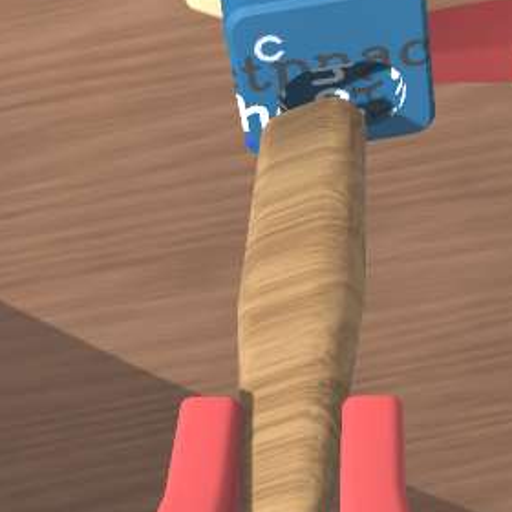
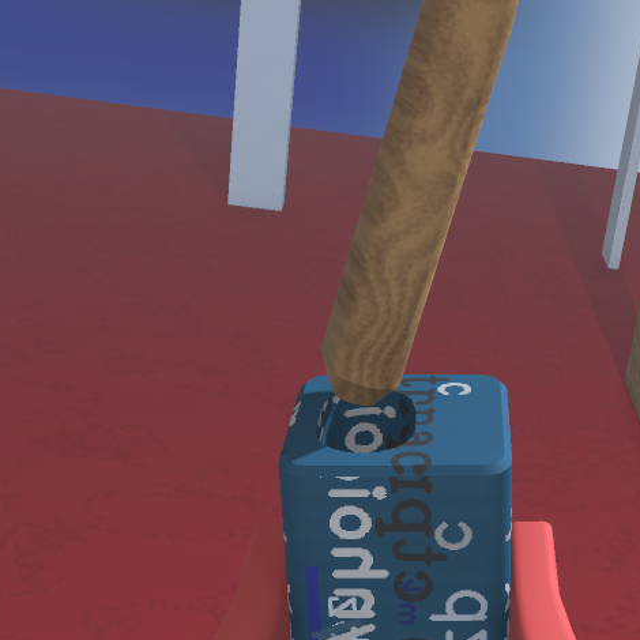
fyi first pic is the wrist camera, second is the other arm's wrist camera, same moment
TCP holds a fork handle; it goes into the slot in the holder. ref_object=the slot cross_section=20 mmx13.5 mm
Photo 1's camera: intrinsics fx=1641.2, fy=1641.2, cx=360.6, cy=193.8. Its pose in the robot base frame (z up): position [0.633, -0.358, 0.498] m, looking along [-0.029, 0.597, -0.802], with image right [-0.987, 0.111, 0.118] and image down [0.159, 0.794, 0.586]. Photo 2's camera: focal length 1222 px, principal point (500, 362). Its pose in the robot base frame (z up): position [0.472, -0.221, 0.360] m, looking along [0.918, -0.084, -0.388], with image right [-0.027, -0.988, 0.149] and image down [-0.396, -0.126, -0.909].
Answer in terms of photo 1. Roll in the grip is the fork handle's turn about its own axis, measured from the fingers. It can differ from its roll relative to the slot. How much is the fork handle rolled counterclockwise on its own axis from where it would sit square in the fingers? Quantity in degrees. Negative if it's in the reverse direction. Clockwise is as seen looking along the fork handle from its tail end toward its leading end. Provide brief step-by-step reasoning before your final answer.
Across its leading end, its midline runs from (284, 133) to (343, 112)
Square in the fingers, that would run from (282, 123) to (345, 123)
So it's rolled about 21° counterclockwise
Final answer: 21
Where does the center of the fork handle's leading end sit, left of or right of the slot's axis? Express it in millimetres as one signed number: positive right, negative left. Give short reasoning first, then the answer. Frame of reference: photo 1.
Leading end at (314, 123), slot at (342, 98)
Gap along the axis ≈ 2.0 mm
Pushed straight in, it lands at (312, 114)
Its miss has a component of 32.6 px left
Scale that way ≈ 6.4 px/mm
Offset = 32.6 / 6.4 = 5.1 mm
Final answer: -5.1
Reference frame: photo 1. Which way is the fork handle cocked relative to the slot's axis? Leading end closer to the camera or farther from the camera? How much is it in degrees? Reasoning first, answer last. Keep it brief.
Leading end at (314, 123)
50 mm back along its center line: (302, 286)
If it were straight, that would be at (358, 368)
The difference has a component of 76.2 px closer to the camera
At about 4.99 px/mm, that's 76.2 / 4.99 = 15.3 mm
Its tail end leans asin(15.3 / 50) = 18° that way, so its leading end points farther from the camera
Final answer: 18° farther
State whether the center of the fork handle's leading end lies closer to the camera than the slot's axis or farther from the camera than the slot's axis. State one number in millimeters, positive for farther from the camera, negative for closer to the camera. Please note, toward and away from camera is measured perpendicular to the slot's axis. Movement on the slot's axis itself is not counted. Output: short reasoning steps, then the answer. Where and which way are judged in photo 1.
Photo 1: leading end at (314, 123), slot at (342, 98)
Photo 2: leading end at (352, 391), slot at (367, 419)
Let g be the gap along the axis, d the offset away from photo 1's camera, and s the offset to the right in photo 1
s ≈ -5.1 mm
In photo 1 it looks 3.0 mm out along the axis: 0.66 g + 0.75 d + 0.01 s = 3.0
In photo 2 it looks -2.0 mm across the axis (right is positive): -1.0 d - 0.05 s = -2.0
Solving: g = 2.1 mm, d = 2.3 mm
Final answer: 2.3
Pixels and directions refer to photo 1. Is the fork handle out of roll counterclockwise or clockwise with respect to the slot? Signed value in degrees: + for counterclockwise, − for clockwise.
15
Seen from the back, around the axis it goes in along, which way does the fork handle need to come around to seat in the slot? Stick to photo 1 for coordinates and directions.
Clockwise
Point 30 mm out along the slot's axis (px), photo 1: (370, 234)
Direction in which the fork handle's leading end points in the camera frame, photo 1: [0.00, -0.46, 0.89]
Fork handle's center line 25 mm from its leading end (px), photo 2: (402, 226)
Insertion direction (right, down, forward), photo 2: [-0.01, 0.92, 0.40]
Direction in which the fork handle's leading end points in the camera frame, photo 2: [-0.31, 0.91, 0.27]
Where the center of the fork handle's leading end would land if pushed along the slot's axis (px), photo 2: (352, 403)
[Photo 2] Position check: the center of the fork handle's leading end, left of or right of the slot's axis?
Left
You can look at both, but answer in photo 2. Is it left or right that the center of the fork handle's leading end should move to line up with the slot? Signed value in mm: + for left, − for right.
-2.0
